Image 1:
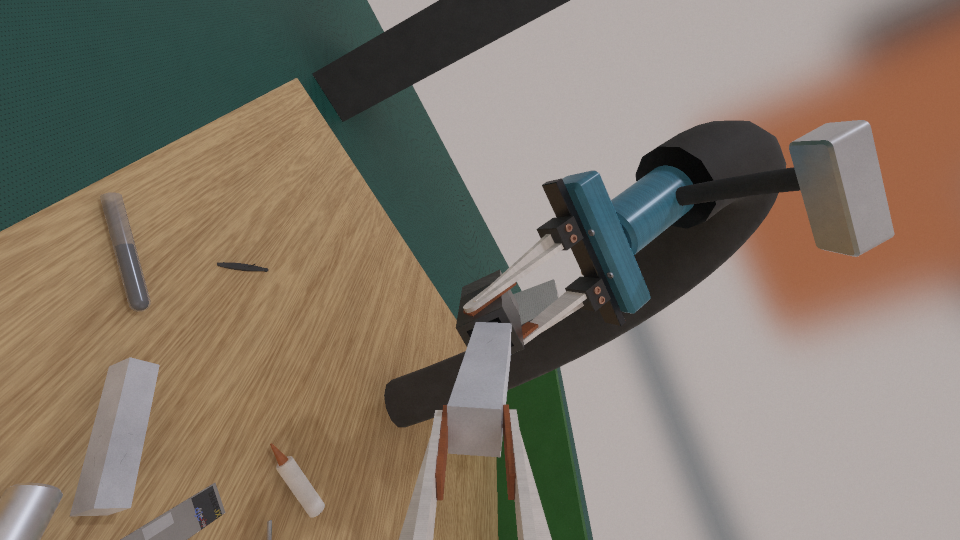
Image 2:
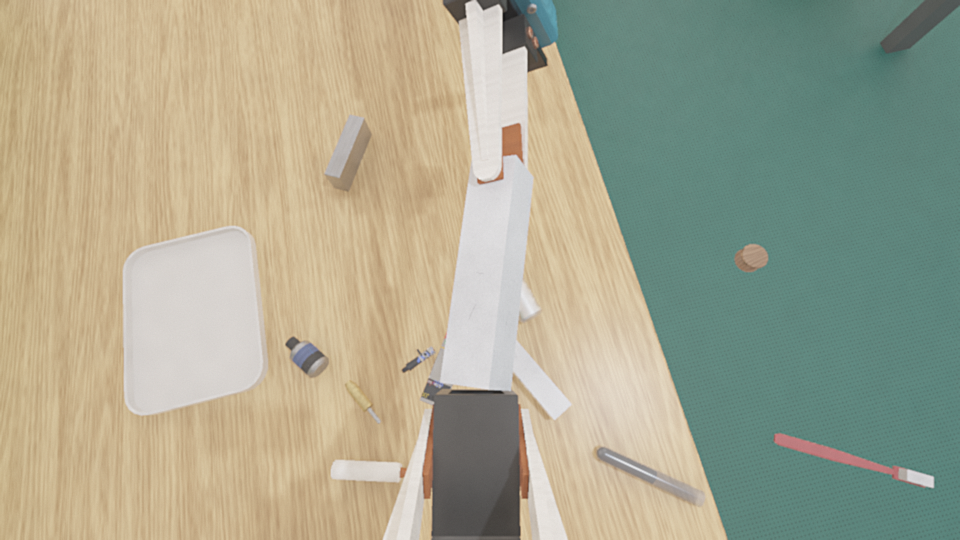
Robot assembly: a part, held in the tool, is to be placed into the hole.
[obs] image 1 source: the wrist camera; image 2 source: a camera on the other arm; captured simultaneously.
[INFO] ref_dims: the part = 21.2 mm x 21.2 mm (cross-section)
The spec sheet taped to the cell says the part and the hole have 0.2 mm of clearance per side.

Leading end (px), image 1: [493, 339]
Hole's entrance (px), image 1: [490, 338]
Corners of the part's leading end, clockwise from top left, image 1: [475, 321], [511, 323], [510, 356], [475, 354]
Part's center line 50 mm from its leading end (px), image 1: [485, 378]
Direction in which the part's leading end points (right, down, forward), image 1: [0.11, -0.23, 0.97]
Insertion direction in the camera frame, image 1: [0.02, -0.33, 0.95]
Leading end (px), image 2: [476, 386]
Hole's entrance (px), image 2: [476, 391]
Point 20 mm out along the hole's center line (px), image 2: [476, 341]
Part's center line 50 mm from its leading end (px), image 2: [491, 266]
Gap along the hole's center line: 2.1 mm
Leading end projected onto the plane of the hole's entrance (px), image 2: [476, 392]
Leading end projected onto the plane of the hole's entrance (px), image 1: [493, 337]
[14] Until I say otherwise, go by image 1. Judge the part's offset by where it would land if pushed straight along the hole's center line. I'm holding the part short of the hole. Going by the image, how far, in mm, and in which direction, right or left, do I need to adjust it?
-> 1.8 mm, left
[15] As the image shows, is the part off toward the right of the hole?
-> Yes
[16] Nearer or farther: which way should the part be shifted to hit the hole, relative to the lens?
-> Farther
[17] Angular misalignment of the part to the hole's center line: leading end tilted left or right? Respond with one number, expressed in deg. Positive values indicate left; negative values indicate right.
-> -4.9
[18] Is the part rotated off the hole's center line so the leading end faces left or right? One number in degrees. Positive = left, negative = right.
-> -4.9
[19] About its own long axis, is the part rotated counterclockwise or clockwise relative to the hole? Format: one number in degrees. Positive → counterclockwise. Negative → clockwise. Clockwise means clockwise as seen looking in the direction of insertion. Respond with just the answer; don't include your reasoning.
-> -26.8
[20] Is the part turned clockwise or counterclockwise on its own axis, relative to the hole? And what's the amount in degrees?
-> Clockwise, 26.8°
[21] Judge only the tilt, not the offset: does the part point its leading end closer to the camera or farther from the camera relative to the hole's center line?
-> Farther
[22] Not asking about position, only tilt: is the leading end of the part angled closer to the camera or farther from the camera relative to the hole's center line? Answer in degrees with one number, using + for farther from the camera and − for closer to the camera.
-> +5.6
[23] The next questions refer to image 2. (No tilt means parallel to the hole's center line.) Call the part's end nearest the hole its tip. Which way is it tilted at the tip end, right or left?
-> left
